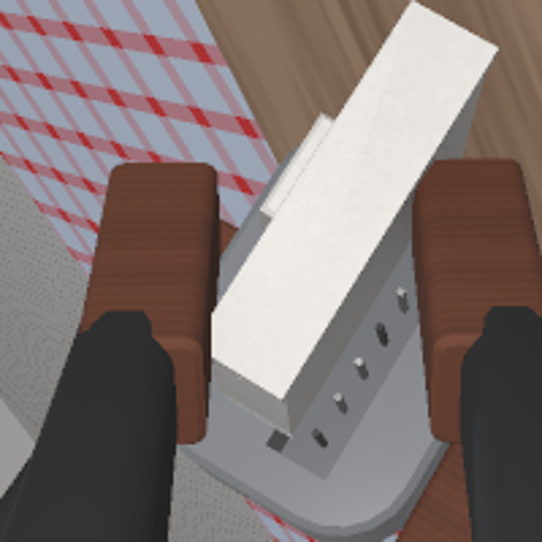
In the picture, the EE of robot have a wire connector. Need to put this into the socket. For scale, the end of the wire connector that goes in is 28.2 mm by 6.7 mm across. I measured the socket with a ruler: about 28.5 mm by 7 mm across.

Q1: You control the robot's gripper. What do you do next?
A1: Tilt the wire connector's tail end 5° to the left, pivoting on its leading end. Then push it straight in.
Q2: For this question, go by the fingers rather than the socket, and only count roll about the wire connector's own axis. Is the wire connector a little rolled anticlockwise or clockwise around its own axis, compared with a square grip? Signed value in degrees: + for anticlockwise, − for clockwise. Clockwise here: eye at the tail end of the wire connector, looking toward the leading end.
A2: -32
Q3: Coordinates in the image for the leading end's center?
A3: (344, 274)
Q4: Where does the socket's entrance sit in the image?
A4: (368, 341)
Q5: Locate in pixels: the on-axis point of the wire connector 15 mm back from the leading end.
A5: (347, 229)
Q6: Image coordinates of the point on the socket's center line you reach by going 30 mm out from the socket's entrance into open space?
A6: (344, 271)
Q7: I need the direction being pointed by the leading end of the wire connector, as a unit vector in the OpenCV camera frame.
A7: [0.02, 0.28, 0.96]
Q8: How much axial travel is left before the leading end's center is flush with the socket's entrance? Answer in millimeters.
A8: Can't tell exactly when looking along the axis: about 22 to 40 mm. A side view would settle it.
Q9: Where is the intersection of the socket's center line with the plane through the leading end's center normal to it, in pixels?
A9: (345, 273)
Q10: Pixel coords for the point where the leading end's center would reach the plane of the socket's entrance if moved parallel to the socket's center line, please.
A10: (367, 342)
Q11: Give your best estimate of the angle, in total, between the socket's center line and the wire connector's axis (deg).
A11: 5
